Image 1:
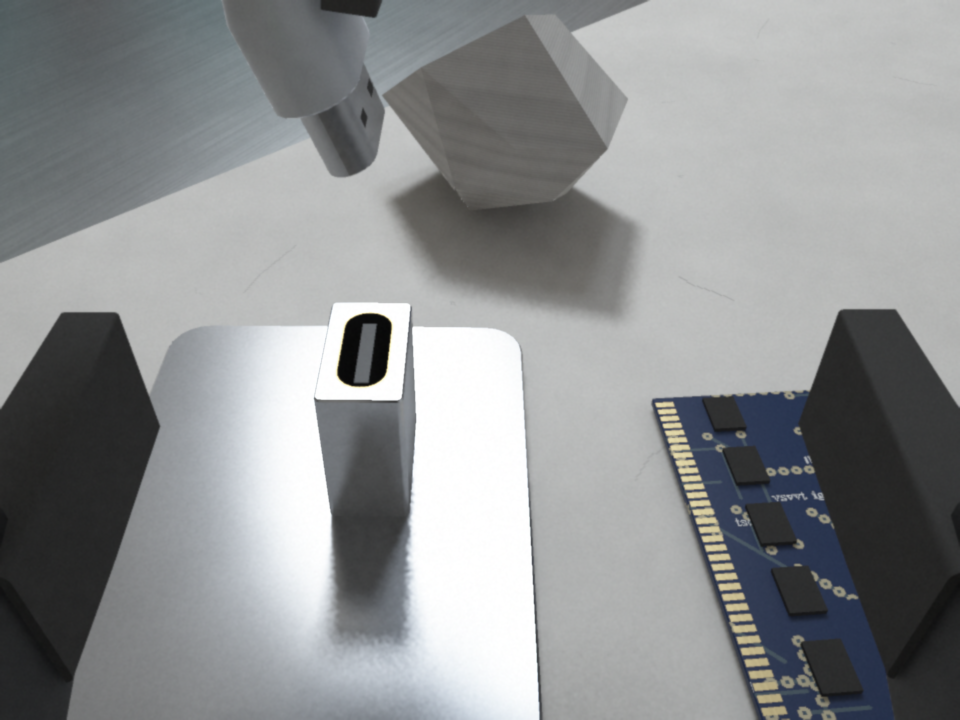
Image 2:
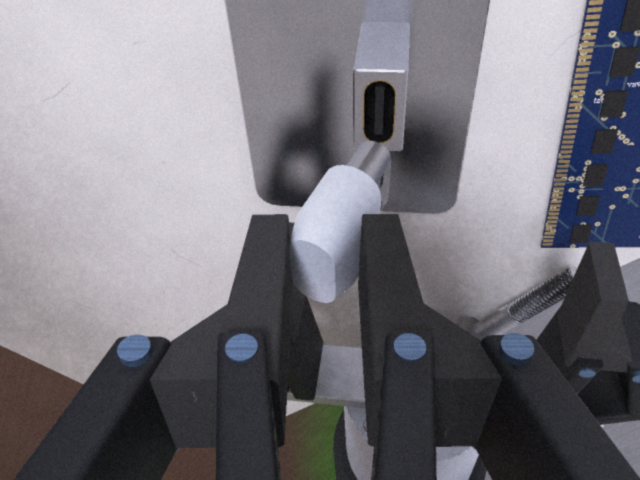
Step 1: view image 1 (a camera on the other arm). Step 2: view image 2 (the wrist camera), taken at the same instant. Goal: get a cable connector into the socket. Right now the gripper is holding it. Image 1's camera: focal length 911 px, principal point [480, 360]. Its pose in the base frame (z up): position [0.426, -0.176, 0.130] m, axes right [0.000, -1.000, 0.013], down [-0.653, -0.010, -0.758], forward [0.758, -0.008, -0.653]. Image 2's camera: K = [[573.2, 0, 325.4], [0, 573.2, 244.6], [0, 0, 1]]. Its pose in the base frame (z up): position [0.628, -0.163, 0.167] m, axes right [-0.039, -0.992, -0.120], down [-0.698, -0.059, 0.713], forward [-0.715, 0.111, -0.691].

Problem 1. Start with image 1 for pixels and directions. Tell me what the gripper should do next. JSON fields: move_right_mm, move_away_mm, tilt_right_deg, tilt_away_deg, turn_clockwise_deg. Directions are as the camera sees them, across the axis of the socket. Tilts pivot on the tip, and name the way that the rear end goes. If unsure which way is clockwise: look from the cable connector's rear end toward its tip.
{"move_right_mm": -1.6, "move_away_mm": -6.3, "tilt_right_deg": 20, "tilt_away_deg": 1, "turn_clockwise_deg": -2}
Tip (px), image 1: [358, 140]
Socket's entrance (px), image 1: [365, 348]
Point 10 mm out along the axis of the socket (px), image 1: [361, 300]
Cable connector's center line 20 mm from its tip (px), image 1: [296, 14]
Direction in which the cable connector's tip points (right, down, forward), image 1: [0.32, 0.67, 0.67]
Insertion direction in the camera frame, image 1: [-0.01, 0.76, 0.65]
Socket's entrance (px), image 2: [379, 113]
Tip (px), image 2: [374, 173]
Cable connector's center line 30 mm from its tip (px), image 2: [313, 272]
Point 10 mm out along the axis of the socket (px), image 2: [376, 134]
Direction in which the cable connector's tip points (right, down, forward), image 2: [0.44, -0.70, 0.56]
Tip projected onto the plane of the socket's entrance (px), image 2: [382, 91]
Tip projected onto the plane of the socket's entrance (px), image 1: [373, 324]
